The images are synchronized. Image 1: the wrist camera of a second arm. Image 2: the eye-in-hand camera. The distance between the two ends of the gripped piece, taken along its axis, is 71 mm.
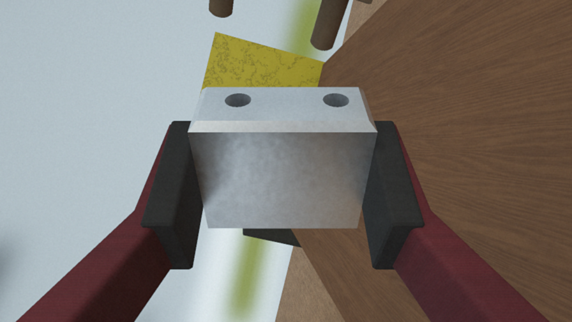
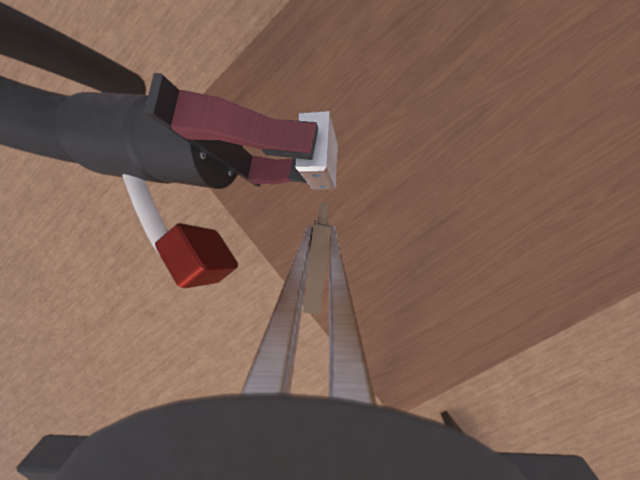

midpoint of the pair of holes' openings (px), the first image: [287, 100]
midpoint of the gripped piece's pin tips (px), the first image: [270, 29]
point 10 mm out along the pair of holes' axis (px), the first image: [287, 62]
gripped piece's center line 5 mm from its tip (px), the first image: [274, 8]
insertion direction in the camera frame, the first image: [0.00, 0.76, 0.65]
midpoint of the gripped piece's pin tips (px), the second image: [324, 202]
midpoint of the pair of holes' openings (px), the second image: [319, 181]
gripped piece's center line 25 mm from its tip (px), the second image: [319, 239]
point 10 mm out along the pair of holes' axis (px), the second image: [319, 195]
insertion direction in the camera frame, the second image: [0.06, -0.99, 0.09]
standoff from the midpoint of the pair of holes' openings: 15.9 mm
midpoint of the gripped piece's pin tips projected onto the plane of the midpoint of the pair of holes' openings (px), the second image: [325, 179]
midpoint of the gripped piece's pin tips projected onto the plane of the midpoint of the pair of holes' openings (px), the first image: [271, 90]
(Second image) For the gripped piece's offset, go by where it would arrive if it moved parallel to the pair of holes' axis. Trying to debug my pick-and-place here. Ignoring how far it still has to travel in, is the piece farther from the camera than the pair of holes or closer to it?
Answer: Closer
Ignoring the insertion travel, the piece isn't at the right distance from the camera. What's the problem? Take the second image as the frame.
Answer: It's too close to the camera.
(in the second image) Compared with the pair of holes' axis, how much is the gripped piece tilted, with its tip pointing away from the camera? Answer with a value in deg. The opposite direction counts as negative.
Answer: -13
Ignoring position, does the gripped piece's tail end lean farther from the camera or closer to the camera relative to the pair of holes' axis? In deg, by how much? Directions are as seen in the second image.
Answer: 13° farther
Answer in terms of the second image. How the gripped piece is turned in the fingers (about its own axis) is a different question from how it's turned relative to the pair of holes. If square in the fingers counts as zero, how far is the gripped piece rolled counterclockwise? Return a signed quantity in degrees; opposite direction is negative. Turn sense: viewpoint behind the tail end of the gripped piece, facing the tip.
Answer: -3
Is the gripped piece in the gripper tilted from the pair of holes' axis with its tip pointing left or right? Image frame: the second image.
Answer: right
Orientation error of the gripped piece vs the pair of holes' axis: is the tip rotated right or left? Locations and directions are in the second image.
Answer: right
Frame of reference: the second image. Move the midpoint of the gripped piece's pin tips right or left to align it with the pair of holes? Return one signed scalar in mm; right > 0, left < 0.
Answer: -3.9
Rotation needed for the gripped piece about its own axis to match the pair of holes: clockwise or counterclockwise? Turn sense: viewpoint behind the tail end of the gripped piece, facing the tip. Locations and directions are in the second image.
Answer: counterclockwise
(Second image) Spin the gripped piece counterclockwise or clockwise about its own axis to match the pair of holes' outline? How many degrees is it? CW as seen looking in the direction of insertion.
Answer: 13° counterclockwise
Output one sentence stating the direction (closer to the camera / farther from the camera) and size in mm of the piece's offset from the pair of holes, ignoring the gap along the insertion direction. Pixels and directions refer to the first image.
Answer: The piece is 4.8 mm farther from the camera.
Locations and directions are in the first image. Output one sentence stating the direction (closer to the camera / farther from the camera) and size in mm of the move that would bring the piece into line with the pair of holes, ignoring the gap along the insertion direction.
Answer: Move it 4.8 mm closer to the camera.
